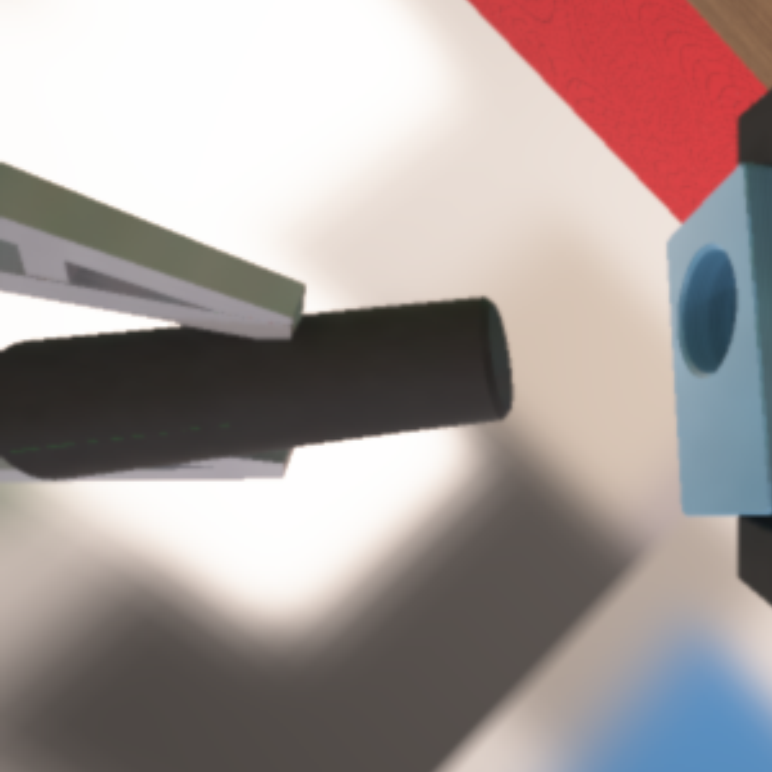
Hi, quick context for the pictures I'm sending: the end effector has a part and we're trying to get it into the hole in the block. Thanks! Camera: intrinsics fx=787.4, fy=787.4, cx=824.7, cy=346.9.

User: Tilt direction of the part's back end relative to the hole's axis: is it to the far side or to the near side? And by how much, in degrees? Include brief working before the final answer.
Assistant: If it were straight, the part would be seen about 84° from end-on
It's seen about 96° from end-on
Its back end leans 96 - 84 = 12° to the far side, so its leading end points to the near side
Final answer: 12 degrees to the far side
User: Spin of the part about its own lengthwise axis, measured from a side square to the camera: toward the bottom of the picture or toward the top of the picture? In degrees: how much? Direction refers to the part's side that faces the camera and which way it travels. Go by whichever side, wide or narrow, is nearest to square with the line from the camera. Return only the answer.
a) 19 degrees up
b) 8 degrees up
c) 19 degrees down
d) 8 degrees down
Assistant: b
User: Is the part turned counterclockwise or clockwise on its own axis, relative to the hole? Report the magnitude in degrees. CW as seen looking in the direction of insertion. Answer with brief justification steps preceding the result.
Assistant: Across its leading end, its midline runs from (495, 305) to (507, 412)
Matched to the hole, that would run from (496, 305) to (507, 411)
So it's rolled about 2° clockwise
Final answer: 2 degrees clockwise
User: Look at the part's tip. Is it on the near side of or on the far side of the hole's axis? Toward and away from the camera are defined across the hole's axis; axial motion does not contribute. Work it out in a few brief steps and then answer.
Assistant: Leading end at (501, 358), hole at (704, 311)
Gap along the axis ≈ 26.8 mm
Pushed straight in, it lands at (698, 357)
Its miss has a component of 5.9 px to the far side
Scale that way ≈ 2.35 px/mm
Offset = 5.9 / 2.35 = 2.5 mm
Final answer: far side
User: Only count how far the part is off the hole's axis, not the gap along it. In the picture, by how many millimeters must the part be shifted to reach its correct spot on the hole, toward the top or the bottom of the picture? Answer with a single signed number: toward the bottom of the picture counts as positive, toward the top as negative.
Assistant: -6.6 mm
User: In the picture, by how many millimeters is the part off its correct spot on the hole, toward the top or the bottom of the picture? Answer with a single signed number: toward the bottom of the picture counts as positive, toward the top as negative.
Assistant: +6.6 mm
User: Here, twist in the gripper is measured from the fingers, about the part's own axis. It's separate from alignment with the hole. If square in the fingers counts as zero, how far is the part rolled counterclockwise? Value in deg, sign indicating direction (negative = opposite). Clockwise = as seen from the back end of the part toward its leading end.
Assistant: -28
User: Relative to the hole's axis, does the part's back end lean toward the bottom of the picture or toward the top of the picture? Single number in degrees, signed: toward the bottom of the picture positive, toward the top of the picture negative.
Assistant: +7
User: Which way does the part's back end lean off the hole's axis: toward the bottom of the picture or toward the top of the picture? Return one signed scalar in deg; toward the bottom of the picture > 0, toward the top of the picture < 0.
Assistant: +7
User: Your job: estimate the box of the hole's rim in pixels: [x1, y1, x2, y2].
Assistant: [679, 248, 735, 372]
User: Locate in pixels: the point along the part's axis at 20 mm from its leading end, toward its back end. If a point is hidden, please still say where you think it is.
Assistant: (328, 378)
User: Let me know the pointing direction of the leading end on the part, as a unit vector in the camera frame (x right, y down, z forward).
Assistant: [0.95, -0.12, 0.27]
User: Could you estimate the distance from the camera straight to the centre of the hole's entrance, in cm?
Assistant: 11.4 cm
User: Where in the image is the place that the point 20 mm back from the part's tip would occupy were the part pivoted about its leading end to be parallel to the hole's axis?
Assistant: (319, 358)
